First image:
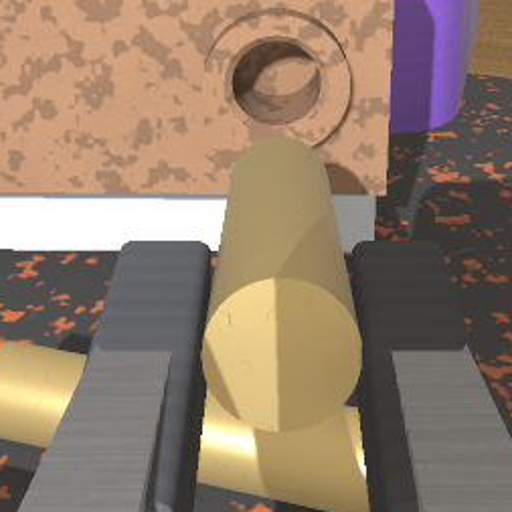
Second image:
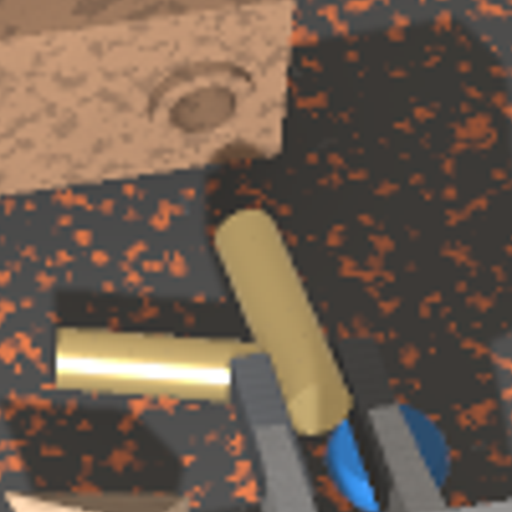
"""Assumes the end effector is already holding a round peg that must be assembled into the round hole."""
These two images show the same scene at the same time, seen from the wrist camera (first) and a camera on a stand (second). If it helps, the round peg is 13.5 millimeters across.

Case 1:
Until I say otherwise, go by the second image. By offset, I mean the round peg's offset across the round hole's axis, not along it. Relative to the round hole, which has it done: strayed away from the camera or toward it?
away
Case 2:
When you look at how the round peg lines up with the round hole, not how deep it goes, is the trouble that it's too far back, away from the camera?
Yes
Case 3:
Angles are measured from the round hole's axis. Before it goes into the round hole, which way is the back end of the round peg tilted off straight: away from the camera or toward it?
The back end is tilted 9° toward the camera.
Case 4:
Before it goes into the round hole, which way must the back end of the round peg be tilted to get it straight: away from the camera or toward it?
The back end must be tilted 9° away from the camera.
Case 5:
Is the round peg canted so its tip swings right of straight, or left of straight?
Left
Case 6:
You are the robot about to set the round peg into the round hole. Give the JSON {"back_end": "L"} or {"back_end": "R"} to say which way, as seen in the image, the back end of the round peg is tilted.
{"back_end": "R"}
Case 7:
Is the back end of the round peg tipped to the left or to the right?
right
